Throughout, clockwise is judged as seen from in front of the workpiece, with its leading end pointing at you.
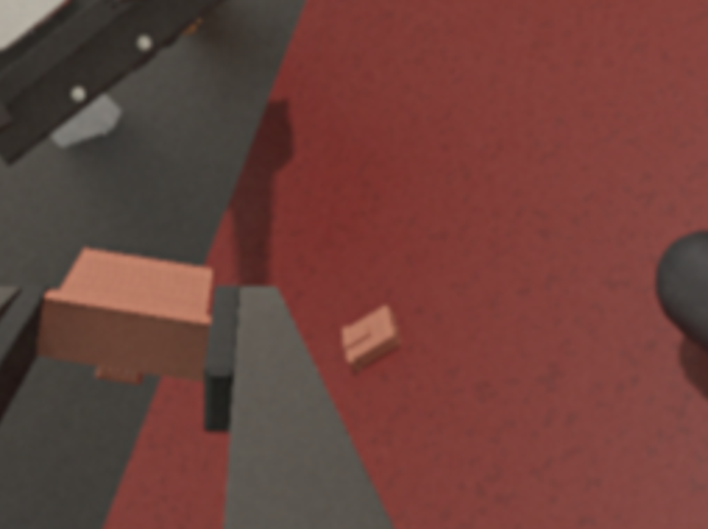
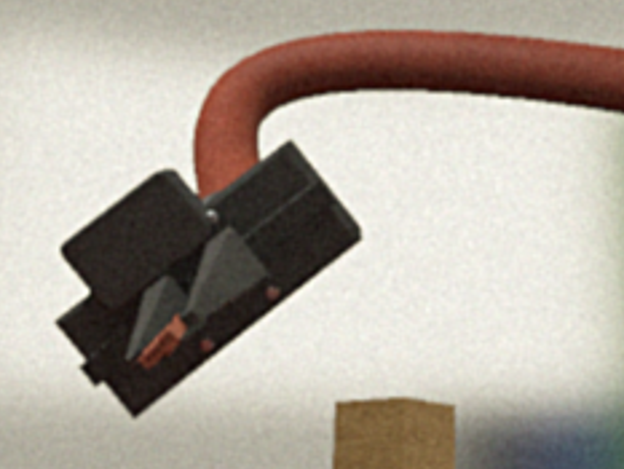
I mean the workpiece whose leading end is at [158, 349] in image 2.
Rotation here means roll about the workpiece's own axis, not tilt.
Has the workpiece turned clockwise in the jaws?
no
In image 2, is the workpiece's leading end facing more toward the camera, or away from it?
toward
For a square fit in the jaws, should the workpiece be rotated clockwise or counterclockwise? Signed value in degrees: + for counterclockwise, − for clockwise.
-9
